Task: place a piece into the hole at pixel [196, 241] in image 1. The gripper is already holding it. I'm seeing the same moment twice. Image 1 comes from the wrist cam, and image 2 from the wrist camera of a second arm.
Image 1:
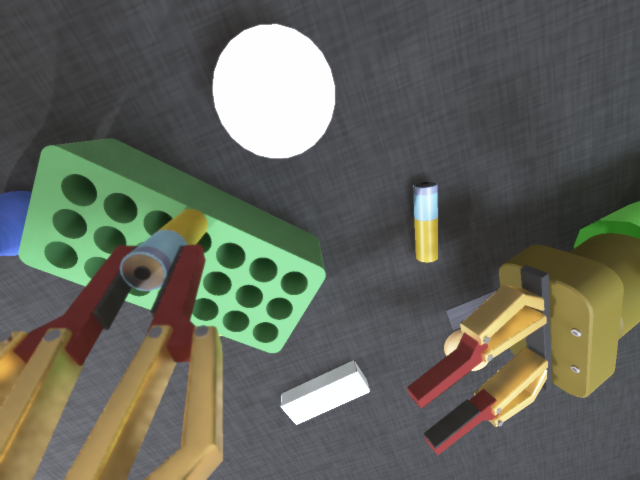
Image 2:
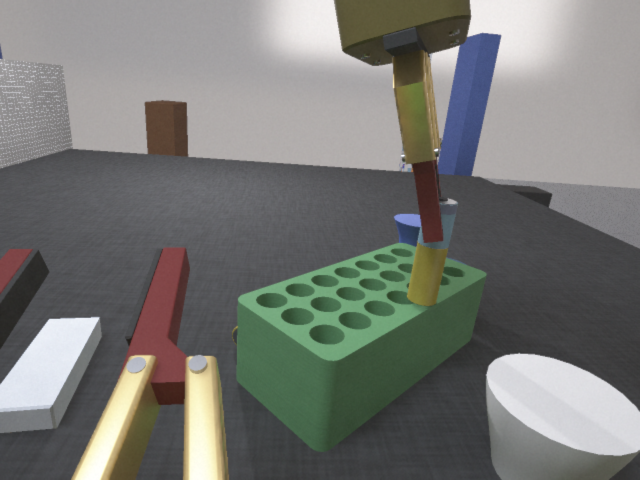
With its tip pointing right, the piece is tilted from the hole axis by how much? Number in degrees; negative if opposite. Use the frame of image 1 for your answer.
0.1
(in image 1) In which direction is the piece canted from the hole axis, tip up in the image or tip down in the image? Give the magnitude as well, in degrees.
down, 0.8°
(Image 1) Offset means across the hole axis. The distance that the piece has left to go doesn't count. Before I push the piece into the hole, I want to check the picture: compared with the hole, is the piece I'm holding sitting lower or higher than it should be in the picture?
higher
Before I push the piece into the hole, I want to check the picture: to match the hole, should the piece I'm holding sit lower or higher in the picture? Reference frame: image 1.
lower
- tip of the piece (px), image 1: (192, 223)
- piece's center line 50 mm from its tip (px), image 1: (158, 257)
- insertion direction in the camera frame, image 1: [-0.08, -0.38, 0.92]
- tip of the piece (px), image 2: (421, 299)
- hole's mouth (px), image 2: (401, 297)
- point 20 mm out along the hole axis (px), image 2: (406, 269)
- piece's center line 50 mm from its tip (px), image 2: (437, 224)
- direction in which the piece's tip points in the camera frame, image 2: [-0.09, 0.93, 0.34]
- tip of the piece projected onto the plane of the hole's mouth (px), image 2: (421, 301)
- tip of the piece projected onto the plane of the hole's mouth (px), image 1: (193, 222)
